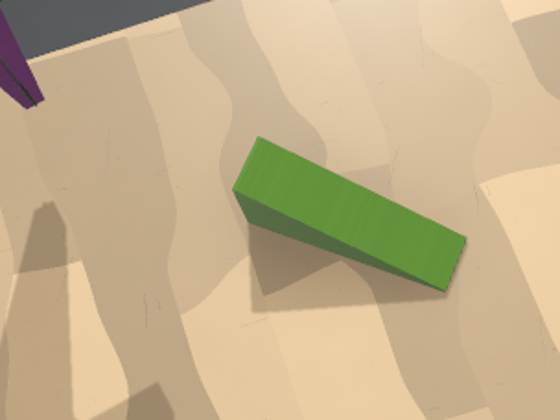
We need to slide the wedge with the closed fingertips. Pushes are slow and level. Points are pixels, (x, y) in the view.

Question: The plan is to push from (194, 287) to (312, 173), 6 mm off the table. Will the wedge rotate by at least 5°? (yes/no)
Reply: yes
